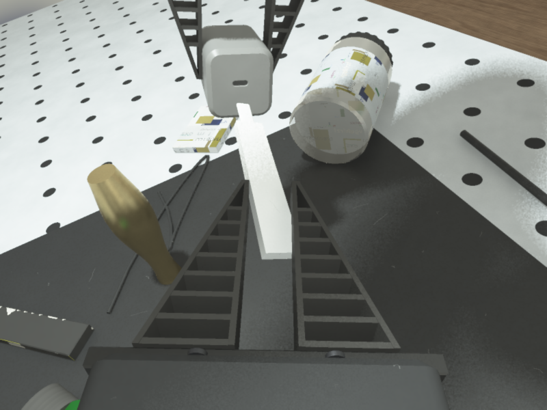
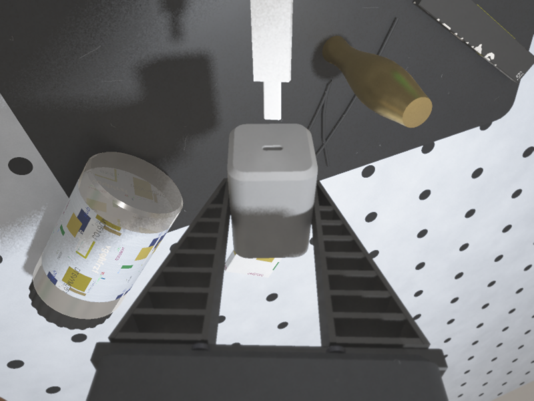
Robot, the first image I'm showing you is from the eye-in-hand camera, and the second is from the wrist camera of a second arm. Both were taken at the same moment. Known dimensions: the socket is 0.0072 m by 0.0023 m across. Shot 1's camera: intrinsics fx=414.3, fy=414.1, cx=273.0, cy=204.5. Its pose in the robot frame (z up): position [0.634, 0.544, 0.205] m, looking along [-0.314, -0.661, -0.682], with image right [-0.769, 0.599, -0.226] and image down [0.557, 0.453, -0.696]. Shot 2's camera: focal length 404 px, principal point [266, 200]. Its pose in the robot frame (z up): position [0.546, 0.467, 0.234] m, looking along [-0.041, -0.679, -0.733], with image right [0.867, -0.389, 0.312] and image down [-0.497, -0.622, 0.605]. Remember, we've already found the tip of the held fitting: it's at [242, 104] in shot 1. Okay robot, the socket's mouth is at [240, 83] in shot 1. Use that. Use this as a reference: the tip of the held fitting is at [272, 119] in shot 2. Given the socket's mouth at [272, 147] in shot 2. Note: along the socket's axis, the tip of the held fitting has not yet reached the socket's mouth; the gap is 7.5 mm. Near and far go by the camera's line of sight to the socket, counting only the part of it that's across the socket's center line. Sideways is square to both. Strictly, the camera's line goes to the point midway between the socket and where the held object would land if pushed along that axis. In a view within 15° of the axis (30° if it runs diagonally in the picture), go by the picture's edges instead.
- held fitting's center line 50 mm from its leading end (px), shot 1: [264, 186]
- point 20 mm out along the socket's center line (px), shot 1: [247, 99]
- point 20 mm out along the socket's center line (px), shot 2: [273, 99]
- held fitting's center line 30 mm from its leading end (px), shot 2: [271, 31]
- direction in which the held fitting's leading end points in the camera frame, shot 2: [0.01, 0.90, 0.44]
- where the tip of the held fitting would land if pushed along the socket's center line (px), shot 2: [272, 135]
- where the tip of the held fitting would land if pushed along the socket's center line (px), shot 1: [240, 98]

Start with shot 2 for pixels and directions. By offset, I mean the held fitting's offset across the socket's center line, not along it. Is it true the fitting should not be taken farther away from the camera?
Yes

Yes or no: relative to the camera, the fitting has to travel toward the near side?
Yes

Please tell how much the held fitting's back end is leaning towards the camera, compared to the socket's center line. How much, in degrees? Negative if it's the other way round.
-18

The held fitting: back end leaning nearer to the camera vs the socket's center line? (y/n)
no

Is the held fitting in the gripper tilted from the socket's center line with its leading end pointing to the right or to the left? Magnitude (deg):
right, 1°

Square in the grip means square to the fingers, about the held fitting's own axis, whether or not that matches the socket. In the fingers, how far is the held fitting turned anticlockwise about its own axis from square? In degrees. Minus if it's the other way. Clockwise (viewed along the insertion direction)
-19

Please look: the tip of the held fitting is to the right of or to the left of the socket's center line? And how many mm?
left, 0.3 mm

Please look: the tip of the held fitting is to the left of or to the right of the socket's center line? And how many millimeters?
left, 0.3 mm

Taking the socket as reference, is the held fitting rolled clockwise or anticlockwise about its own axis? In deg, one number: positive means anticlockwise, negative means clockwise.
-14

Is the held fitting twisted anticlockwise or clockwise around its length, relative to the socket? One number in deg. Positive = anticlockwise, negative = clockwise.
-14

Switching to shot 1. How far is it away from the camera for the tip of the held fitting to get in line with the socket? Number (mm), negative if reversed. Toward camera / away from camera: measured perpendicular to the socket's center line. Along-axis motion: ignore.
-7.1

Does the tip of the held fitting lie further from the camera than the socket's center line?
yes

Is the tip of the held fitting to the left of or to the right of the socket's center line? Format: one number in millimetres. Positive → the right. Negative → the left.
-3.1

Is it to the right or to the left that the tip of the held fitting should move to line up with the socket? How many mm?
right, 3.1 mm
